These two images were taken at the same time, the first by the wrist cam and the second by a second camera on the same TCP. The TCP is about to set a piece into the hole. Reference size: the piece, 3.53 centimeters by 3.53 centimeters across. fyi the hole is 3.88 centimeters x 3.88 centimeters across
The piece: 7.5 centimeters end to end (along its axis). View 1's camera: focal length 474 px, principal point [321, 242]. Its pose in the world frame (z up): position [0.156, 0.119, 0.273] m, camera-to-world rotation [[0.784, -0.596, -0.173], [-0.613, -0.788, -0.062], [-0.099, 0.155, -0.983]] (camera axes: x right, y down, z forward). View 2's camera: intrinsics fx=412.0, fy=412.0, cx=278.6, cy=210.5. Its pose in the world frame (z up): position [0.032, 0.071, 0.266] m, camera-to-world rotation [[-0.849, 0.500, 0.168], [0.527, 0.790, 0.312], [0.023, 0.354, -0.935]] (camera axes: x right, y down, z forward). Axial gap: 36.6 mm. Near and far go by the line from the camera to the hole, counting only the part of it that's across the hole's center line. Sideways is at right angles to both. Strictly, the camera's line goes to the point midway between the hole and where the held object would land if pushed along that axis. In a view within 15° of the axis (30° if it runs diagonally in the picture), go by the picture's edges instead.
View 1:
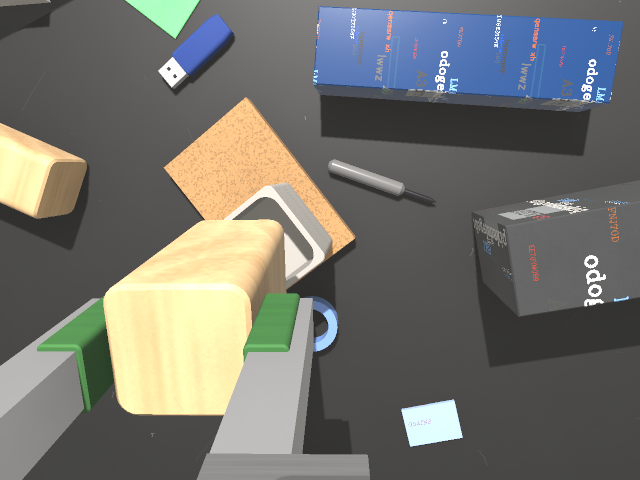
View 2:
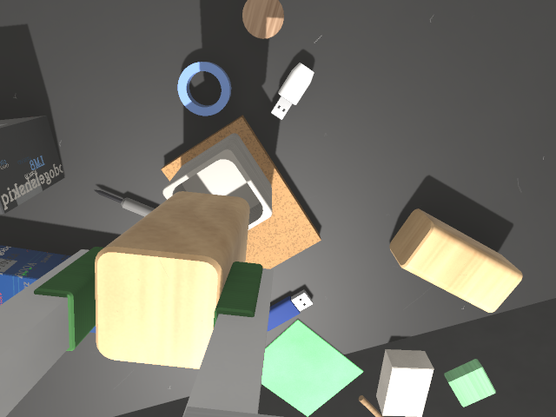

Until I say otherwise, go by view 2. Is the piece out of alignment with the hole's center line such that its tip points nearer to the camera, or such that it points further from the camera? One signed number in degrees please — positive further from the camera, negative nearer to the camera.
5
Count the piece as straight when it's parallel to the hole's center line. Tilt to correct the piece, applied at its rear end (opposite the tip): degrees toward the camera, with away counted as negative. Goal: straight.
-5°
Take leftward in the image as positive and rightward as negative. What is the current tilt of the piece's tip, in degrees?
-5°
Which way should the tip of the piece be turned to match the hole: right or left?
Left
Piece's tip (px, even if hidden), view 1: [240, 263]
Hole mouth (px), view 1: [262, 248]
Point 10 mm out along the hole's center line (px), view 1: [257, 252]
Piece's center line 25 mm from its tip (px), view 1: [226, 284]
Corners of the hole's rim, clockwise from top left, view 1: [205, 241], [268, 190], [319, 257], [256, 305]
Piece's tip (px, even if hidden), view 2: [209, 231]
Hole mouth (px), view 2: [218, 203]
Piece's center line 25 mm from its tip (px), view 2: [196, 250]
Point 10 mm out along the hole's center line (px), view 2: [215, 209]
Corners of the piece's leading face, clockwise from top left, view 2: [174, 192], [248, 200], [242, 268], [171, 261]
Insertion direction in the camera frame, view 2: [-0.02, -0.35, 0.94]
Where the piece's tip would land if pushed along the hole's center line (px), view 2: [218, 204]
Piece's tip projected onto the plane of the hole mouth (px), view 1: [261, 247]
